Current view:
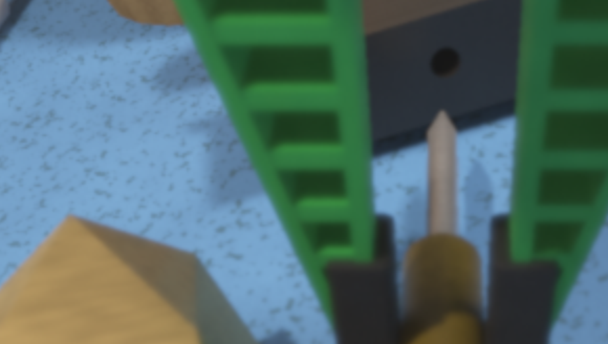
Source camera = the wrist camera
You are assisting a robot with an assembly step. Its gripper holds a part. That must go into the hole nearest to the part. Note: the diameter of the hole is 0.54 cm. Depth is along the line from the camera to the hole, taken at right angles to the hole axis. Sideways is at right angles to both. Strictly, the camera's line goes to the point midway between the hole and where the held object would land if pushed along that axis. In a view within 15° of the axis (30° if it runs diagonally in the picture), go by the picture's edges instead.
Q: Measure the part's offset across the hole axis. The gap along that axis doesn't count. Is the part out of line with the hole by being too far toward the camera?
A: No

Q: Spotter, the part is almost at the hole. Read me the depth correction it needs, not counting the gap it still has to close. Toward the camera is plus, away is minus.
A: +1.3 mm
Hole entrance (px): (445,62)
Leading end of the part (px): (442,112)

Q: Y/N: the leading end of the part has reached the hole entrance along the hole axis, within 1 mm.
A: No
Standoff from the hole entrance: 12.0 mm
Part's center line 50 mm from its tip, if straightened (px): (520,301)
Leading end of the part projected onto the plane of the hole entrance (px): (428,79)
